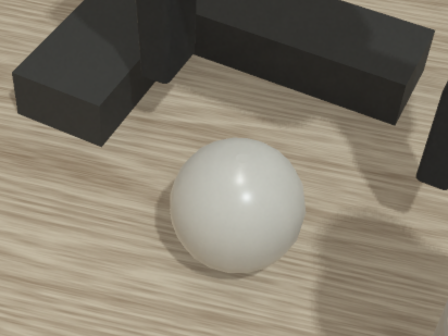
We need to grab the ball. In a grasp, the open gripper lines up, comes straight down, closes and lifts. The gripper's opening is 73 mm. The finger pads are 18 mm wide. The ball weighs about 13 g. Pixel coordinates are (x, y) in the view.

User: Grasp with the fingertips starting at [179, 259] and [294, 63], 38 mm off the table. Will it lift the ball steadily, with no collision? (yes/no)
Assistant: no
